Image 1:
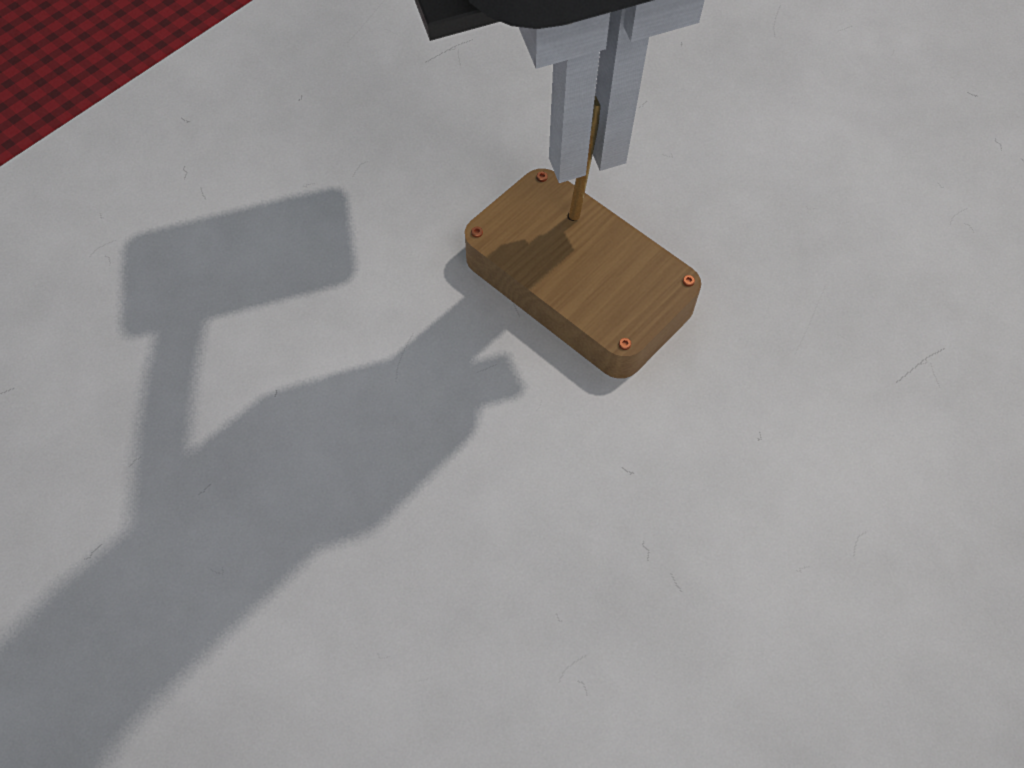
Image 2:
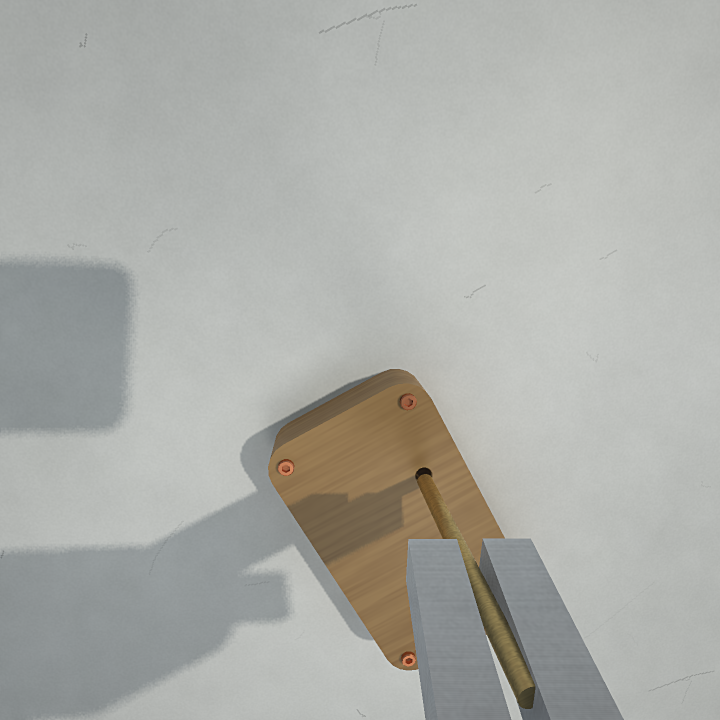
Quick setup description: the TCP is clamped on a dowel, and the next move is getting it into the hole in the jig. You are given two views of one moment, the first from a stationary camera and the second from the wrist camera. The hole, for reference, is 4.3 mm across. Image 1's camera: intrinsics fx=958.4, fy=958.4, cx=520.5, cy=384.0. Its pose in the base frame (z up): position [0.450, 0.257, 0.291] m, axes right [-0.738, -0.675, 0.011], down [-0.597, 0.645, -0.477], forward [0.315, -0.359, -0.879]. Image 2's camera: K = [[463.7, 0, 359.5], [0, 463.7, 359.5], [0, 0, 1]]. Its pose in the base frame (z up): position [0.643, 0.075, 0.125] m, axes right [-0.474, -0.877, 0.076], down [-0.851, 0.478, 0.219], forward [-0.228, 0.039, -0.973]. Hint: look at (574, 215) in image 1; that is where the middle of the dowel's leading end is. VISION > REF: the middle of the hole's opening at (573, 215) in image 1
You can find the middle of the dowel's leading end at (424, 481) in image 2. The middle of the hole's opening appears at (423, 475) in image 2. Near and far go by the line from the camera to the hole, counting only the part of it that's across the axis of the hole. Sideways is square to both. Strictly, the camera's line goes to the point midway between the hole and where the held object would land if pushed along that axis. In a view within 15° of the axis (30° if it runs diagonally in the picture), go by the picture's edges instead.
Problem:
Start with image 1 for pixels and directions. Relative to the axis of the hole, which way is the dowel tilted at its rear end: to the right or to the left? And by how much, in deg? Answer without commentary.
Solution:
4° right

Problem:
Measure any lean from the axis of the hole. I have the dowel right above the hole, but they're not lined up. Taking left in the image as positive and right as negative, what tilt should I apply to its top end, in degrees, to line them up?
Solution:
4°

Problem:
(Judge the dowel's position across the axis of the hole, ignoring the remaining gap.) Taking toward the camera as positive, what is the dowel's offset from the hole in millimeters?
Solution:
0.9 mm

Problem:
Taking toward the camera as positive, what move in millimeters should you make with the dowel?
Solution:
-0.9 mm

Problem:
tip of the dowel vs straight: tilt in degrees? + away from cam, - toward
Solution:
+2°

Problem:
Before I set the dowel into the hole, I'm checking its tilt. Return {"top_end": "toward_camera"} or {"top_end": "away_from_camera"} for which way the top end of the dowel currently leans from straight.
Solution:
{"top_end": "toward_camera"}

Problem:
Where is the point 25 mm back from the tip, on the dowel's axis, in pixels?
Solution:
(583, 170)

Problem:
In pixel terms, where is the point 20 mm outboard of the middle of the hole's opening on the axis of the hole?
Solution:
(576, 178)

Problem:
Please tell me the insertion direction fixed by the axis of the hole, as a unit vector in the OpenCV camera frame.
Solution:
[-0.01, 0.48, 0.88]

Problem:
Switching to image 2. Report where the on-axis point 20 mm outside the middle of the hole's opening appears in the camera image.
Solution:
(442, 517)

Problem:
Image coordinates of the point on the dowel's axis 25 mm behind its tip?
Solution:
(455, 543)

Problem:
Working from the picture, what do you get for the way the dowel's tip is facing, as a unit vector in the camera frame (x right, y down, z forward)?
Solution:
[-0.12, -0.27, 0.96]

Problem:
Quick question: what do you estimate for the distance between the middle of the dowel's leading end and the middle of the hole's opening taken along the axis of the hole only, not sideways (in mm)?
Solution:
1.2

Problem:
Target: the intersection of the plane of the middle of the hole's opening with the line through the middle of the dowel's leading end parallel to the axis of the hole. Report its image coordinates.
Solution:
(423, 478)

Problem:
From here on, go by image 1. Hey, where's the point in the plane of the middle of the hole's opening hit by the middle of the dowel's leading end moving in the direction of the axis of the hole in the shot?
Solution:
(574, 217)

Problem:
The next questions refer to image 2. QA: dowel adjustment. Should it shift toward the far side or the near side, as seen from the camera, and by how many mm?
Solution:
Near side, 0.9 mm

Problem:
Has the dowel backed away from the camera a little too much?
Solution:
Yes
